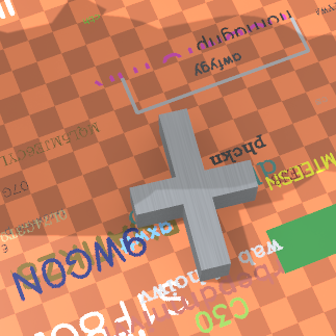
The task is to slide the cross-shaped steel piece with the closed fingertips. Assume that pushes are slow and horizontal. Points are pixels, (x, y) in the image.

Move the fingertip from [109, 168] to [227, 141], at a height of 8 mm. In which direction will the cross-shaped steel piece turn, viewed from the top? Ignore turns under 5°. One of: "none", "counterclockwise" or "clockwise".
clockwise
